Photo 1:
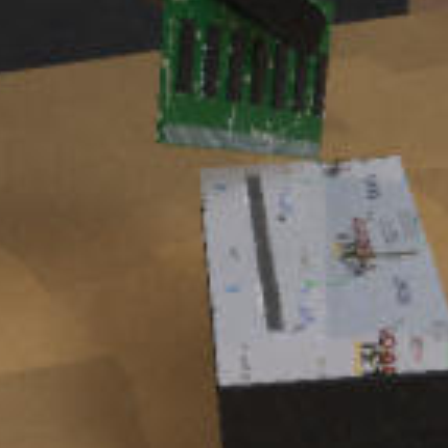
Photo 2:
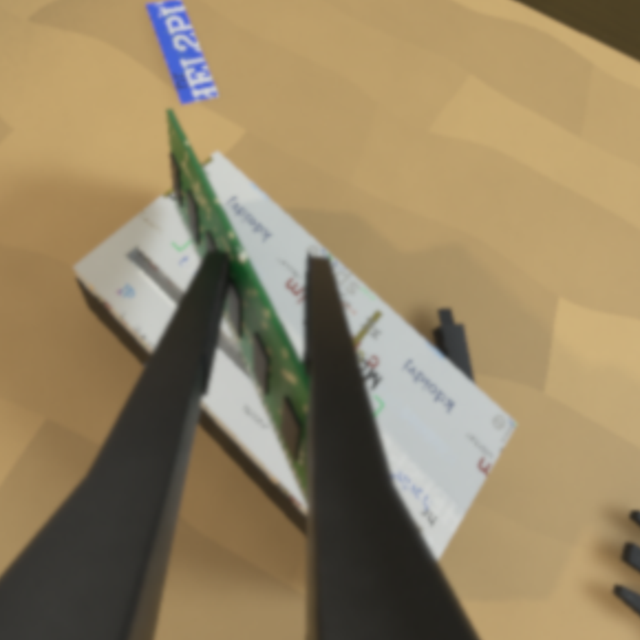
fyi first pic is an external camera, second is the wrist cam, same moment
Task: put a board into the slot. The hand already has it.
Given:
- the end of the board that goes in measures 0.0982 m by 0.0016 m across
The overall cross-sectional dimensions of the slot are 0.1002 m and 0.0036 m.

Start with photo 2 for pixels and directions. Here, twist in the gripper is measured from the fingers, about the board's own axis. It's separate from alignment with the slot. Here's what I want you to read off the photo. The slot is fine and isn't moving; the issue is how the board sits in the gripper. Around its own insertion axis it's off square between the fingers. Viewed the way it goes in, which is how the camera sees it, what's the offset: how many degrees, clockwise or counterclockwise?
27 degrees counterclockwise

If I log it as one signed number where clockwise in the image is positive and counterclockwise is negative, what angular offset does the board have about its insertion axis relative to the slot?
25°

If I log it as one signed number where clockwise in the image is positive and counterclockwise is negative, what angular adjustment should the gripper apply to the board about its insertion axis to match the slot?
-25°

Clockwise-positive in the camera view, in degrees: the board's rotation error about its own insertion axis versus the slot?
25°

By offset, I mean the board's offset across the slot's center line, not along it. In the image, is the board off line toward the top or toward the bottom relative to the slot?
Toward the top

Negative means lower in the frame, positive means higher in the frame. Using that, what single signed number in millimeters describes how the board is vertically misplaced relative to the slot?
+3.3 mm

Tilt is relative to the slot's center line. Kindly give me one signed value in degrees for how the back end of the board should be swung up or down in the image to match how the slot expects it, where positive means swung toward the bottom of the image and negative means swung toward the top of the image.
+18°

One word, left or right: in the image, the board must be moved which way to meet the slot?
right

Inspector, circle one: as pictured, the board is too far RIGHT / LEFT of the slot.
Left

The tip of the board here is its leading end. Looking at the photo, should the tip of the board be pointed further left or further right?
It should be pointed further left.
